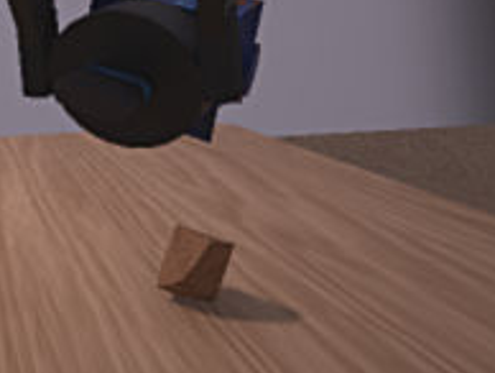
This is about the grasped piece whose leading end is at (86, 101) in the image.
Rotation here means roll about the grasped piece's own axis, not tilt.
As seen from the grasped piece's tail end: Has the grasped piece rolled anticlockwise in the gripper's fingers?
Yes

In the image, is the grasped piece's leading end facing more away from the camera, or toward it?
Toward

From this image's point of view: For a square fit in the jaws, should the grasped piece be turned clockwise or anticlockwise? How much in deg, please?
Anticlockwise, 17.0°
